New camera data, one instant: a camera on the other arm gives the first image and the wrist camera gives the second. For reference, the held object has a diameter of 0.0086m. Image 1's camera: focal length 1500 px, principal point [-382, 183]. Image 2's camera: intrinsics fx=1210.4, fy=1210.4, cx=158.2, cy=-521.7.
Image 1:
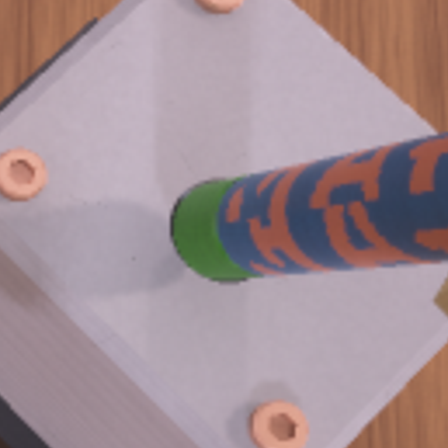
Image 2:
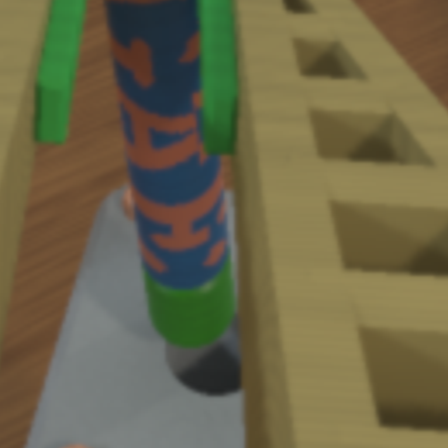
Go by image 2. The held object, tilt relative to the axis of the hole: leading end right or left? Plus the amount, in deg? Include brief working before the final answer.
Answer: Leading end at [192, 309]
30 mm back along its center line: [163, 80]
If it were straight, that would be at [193, 37]
The difference has a component of 27.9 px left
At about 10.98 px/mm, that's 27.9 / 10.98 = 2.5 mm
Its rear end leans asin(2.5 / 30) = 5° that way, so its leading end points right
Answer: Right, 5°

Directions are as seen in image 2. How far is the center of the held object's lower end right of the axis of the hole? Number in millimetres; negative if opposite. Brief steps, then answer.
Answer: Leading end at [192, 309], hole at [214, 349]
Gap along the axis ≈ 3.4 mm
Pushed straight in, it lands at [192, 339]
Its miss has a component of 21.8 px left
Scale that way ≈ 10.21 px/mm
Offset = 21.8 / 10.21 = 2.1 mm
Answer: -2.1

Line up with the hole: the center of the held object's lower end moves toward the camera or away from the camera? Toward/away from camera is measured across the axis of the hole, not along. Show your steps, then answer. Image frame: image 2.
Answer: Image 2: leading end at [192, 309], hole at [214, 349]
Image 1: leading end at [215, 231], hole at [223, 230]
Let g be the gap along the axis, d the offset away from image 2's camera, and s the offset to the right in image 2
s ≈ -2.1 mm
In image 2 it looks 3.1 mm out along the axis: 0.68 g + 0.73 d + 0.01 s = 3.1
In image 1 it looks -0.3 mm across the axis (down is positive): -0.95 d - 0.33 s = -0.3
Solving: g = 3.5 mm, d = 1.0 mm
Answer: Toward

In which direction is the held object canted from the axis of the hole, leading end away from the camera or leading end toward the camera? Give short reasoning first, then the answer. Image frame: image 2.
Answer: Leading end at [192, 309]
30 mm back along its center line: [163, 80]
If it were straight, that would be at [193, 37]
The difference has a component of 38.4 px toward the camera
At about 7.3 px/mm, that's 38.4 / 7.3 = 5.3 mm
Its rear end leans asin(5.3 / 30) = 10° that way, so its leading end points away from the camera
Answer: Away
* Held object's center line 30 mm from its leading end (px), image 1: [422, 201]
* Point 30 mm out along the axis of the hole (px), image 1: [384, 127]
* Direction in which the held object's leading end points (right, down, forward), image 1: [-0.08, 0.10, 0.99]
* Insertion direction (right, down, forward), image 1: [0.00, 0.28, 0.96]
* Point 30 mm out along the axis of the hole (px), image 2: [216, 77]
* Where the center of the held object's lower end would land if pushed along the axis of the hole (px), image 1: [200, 241]
